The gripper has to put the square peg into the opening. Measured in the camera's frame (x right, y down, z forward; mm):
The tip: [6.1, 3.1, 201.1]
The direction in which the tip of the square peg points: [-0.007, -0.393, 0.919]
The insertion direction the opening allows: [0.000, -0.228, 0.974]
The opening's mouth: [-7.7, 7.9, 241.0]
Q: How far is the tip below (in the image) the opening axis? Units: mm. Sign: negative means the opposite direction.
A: -14
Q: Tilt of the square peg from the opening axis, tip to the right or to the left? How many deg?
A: 0°
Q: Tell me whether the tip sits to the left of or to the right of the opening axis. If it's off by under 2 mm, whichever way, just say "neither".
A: Right
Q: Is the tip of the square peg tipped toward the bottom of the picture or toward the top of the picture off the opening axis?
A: Up
